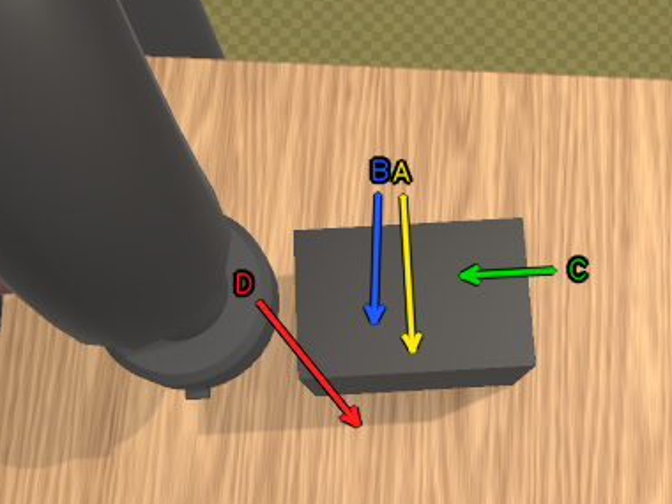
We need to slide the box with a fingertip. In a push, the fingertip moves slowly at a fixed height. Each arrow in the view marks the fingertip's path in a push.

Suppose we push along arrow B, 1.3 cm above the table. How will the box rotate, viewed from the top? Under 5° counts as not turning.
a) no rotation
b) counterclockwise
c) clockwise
b
